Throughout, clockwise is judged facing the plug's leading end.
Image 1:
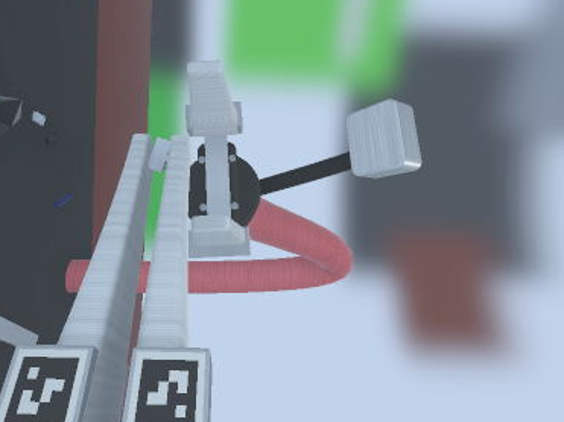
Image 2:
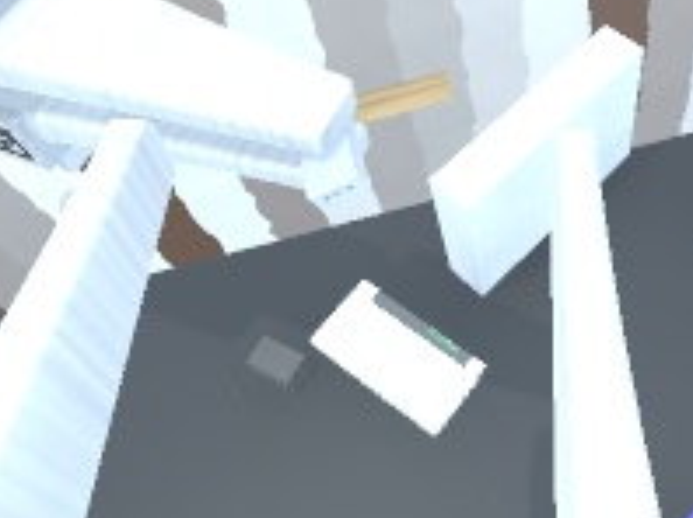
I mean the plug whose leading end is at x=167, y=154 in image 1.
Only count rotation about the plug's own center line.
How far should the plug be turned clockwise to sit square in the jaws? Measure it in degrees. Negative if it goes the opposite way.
18
